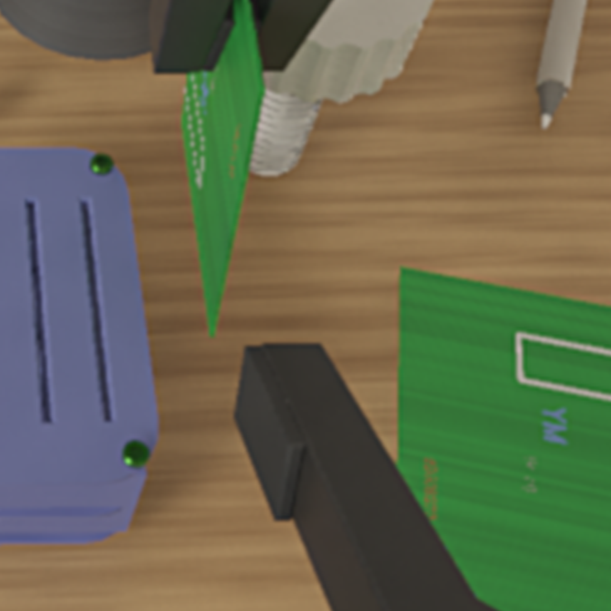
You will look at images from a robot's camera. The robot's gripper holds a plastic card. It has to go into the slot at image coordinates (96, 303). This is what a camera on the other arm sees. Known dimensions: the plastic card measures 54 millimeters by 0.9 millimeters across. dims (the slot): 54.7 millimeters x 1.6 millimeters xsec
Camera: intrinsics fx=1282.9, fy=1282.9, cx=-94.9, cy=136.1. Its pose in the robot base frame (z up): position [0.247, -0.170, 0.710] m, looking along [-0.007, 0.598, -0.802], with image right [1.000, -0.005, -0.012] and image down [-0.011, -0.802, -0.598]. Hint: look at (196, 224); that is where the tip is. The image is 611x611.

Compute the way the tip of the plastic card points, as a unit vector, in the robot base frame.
[0.09, 0.04, -0.99]

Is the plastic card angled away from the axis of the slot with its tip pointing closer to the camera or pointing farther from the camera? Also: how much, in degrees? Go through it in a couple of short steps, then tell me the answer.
If it were straight, the plastic card would be seen about 35° from end-on
It's seen about 31° from end-on
Its top leans 35 - 31 = 4° closer to the camera, so its tip points farther from the camera
So: 4 deg farther

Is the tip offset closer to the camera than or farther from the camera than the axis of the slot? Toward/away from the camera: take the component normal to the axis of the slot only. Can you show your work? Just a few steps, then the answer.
Tip at (196, 224), slot at (96, 303)
Gap along the axis ≈ 12.4 mm
Pushed straight in, it lands at (187, 254)
Its miss has a component of 71.2 px farther from the camera
Scale that way ≈ 3.84 px/mm
Offset = 71.2 / 3.84 = 18.5 mm
So: farther

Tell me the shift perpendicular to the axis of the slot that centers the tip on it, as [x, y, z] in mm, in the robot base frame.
[-21.6, -12.1, 0.0]

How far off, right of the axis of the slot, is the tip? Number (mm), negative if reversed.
16.4

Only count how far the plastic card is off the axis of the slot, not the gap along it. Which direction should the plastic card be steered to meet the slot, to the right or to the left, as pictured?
It should be steered to the left.

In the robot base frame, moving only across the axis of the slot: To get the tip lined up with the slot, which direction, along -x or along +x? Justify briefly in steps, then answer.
Move right ≈ -16.4 mm, along [0.94, -0.33, 0.00]
Move farther from the camera ≈ -18.5 mm, along [0.33, 0.94, 0.00]
x: -16.4 × 0.94 + -18.5 × 0.33 = -21.5 mm
So: -x

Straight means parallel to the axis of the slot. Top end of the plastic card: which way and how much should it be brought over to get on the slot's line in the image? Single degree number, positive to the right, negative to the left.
4°

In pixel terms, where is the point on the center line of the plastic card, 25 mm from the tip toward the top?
(206, 161)

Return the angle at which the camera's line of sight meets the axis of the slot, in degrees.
30

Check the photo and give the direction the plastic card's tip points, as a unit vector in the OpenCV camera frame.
[0.11, 0.56, 0.82]

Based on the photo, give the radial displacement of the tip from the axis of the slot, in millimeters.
24.7
